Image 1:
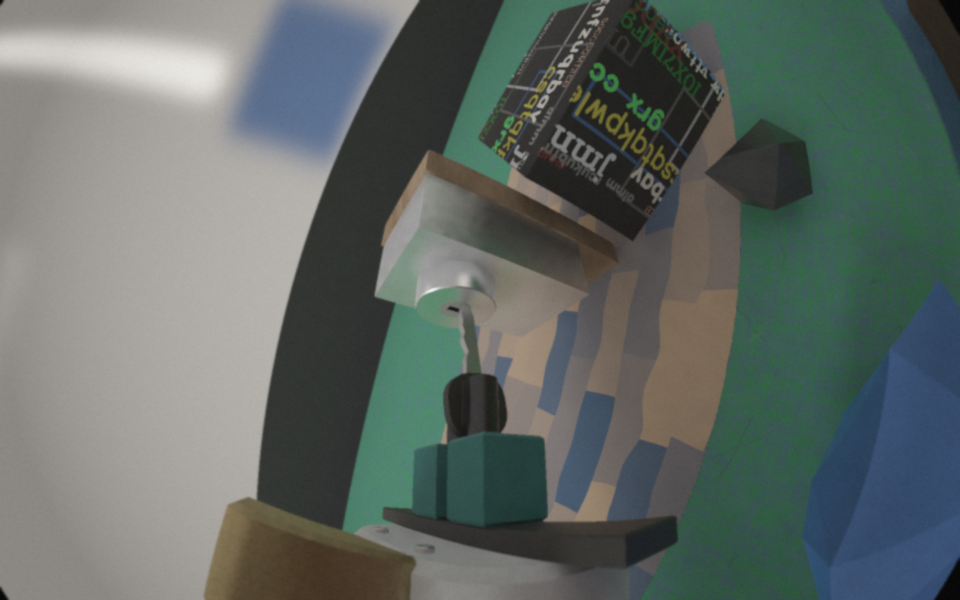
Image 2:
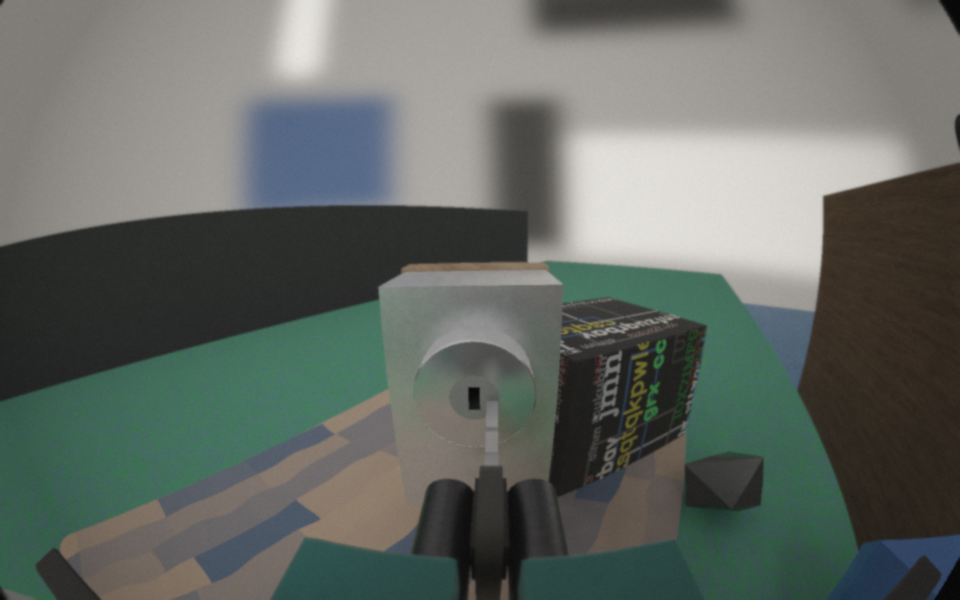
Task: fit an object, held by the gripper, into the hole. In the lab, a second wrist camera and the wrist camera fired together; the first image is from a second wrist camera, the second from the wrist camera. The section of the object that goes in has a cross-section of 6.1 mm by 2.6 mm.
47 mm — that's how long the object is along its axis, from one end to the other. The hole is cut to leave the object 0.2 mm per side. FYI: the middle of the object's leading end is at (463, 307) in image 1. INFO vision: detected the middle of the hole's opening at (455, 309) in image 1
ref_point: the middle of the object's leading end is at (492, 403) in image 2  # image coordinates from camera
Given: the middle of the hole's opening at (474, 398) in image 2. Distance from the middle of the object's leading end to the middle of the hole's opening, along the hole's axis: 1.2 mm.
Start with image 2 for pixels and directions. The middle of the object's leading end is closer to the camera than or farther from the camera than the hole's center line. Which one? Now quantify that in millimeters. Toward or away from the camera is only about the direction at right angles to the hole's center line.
Farther, 0.6 mm
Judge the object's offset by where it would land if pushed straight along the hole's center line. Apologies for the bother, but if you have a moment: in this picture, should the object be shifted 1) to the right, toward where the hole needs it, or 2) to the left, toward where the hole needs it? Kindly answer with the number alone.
2
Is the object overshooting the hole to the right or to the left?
right
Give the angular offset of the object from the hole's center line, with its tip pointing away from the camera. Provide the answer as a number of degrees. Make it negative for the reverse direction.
-8
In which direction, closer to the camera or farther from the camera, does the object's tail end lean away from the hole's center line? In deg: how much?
Farther, 8 degrees
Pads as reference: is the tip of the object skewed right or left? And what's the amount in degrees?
0 degrees
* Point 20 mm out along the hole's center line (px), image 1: (454, 360)
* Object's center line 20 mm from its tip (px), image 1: (470, 360)
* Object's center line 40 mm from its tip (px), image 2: (489, 556)
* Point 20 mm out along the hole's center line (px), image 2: (469, 448)
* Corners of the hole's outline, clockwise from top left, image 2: (467, 386), (479, 386), (480, 409), (468, 409)
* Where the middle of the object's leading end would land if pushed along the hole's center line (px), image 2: (492, 401)
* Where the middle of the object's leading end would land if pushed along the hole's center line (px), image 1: (463, 304)
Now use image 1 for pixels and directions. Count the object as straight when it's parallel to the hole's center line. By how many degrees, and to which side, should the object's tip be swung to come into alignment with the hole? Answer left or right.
7 degrees, right
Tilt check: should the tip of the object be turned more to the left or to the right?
right
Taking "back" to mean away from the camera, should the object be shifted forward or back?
back
